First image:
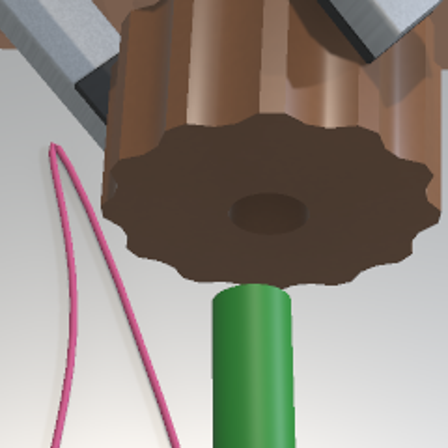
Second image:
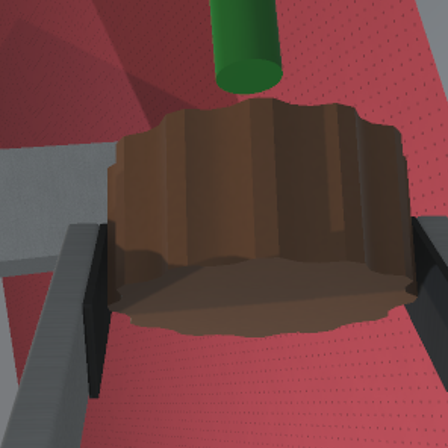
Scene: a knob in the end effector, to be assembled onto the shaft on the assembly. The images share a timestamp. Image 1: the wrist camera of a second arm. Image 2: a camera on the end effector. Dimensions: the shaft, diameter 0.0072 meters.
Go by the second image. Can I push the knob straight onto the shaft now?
Not yet. Swing the knob's rear end 3° right and 2° closer to the camera, pivoting on its leading end. Move the knob 2.0 mm closer to the camera. Then guide it straight on.

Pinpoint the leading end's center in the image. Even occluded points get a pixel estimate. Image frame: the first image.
(268, 214)

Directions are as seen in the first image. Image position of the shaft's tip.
(251, 303)

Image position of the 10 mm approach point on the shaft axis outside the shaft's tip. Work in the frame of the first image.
(249, 204)

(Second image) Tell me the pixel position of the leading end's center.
(255, 166)

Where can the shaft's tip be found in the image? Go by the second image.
(249, 77)

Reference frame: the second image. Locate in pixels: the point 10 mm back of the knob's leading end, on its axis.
(259, 256)

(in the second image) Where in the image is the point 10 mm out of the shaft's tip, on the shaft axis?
(257, 162)

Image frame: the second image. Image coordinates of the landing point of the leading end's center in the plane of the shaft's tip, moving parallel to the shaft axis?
(248, 87)

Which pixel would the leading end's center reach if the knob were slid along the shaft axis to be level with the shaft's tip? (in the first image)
(271, 307)
